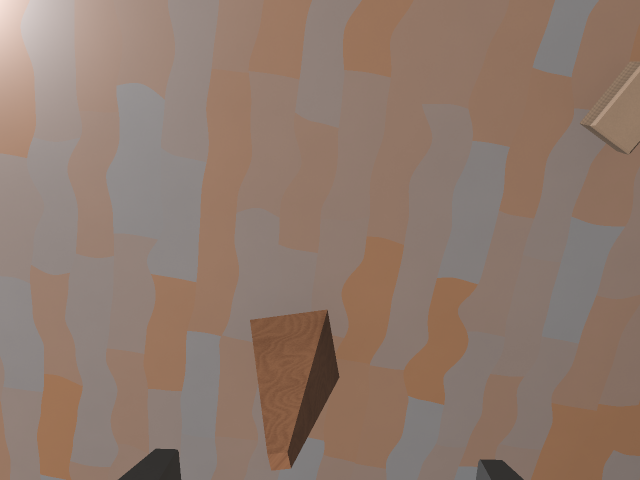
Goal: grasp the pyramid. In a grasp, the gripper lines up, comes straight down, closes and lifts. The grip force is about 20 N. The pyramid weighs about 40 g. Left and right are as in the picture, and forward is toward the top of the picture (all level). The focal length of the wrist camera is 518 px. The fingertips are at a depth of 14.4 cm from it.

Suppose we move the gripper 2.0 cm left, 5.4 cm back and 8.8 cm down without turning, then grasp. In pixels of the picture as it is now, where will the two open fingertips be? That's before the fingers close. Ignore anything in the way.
[201, 423] and [373, 428]

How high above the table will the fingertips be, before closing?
5.2 cm

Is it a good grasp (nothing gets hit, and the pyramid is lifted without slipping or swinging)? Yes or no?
Yes
